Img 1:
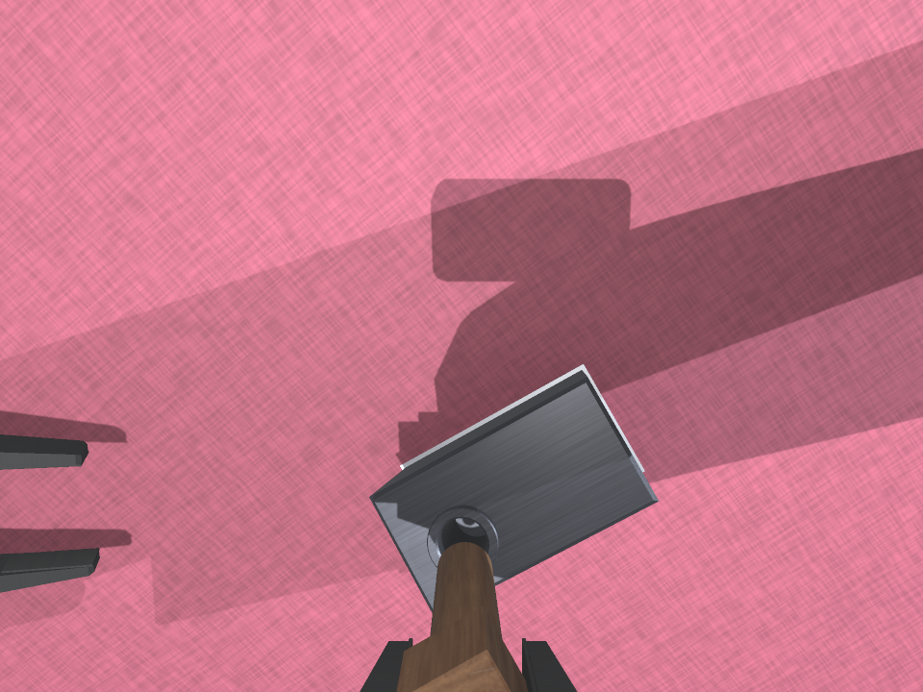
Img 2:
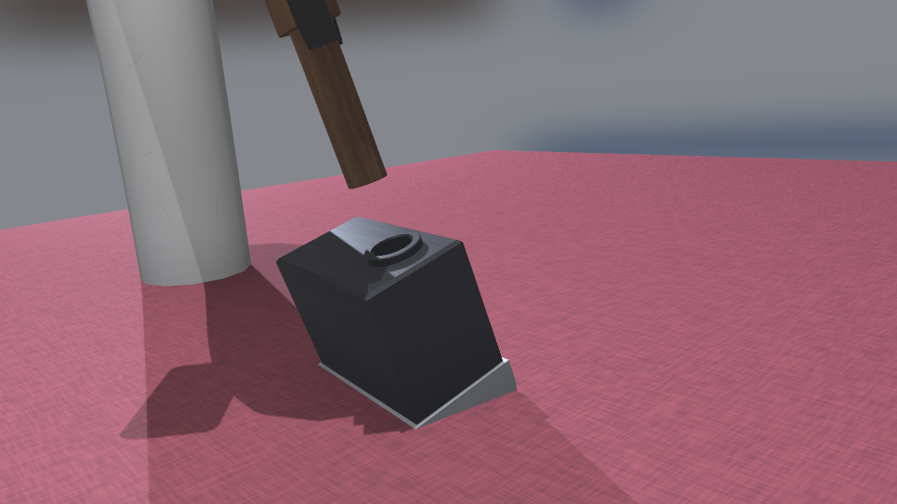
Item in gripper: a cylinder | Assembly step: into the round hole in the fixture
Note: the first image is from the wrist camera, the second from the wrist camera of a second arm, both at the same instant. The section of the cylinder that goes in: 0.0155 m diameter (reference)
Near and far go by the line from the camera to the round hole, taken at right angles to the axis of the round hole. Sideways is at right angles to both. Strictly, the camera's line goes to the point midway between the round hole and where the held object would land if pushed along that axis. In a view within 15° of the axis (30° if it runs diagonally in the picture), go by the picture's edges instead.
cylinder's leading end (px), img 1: (464, 569)
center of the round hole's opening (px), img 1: (462, 543)
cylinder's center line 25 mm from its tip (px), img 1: (465, 602)
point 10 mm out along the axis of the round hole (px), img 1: (457, 553)
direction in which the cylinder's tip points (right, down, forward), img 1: [0.00, 0.00, 1.00]
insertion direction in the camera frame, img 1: [0.14, 0.00, 0.99]
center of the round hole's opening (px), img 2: (392, 244)
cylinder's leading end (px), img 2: (368, 181)
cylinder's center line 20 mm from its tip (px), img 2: (349, 131)
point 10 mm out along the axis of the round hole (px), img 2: (383, 221)
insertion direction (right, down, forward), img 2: [0.31, 0.87, 0.38]
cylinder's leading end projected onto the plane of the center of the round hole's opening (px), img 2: (390, 241)
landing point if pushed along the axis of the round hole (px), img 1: (475, 543)
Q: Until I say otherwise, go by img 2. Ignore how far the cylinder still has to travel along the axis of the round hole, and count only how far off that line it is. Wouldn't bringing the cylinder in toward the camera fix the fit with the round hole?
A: Yes
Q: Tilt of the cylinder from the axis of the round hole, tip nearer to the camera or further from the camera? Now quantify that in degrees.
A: 8° nearer
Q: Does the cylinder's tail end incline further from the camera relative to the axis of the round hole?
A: yes
